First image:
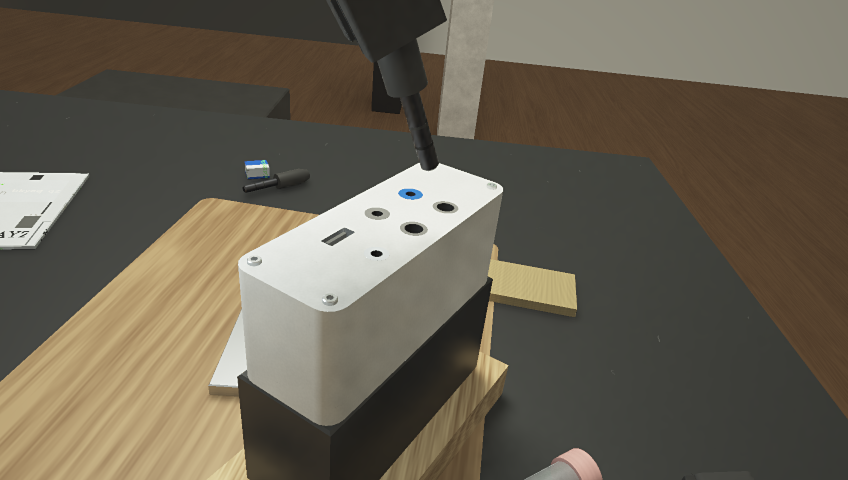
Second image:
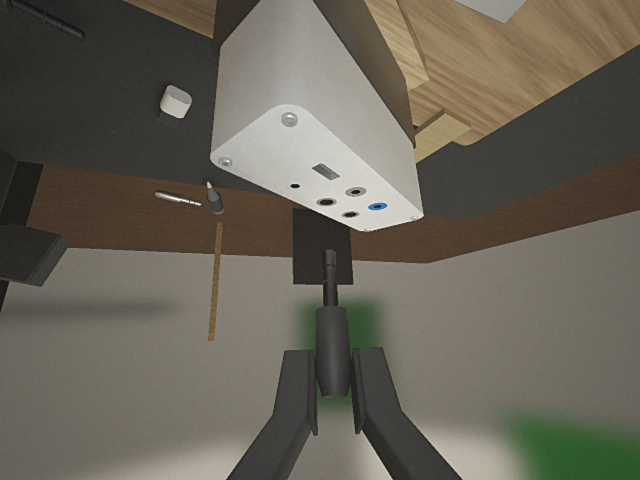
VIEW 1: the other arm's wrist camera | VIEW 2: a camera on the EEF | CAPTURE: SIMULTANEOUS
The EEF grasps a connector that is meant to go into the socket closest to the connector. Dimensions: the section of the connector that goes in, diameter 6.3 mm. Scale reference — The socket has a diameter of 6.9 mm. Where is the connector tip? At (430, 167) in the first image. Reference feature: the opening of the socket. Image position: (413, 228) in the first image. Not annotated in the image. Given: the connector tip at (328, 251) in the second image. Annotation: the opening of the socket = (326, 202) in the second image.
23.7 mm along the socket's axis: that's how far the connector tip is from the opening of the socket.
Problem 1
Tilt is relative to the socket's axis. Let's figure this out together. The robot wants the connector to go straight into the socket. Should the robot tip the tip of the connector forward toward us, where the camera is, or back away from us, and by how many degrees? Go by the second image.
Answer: Forward toward us, 21.2 degrees.

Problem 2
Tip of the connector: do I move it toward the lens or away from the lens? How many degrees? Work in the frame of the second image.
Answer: Toward the lens, 21.2°

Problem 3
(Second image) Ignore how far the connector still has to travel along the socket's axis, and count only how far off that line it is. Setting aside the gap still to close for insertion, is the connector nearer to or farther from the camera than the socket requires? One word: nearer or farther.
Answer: farther
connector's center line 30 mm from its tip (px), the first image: (407, 87)
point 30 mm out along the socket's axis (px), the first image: (421, 151)
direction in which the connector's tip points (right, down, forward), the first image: [0.24, 0.76, 0.61]
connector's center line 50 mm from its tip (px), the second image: (333, 365)
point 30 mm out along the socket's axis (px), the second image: (329, 262)
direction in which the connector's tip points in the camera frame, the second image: [-0.02, -0.80, 0.60]
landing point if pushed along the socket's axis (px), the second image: (326, 205)
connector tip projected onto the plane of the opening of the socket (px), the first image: (424, 227)
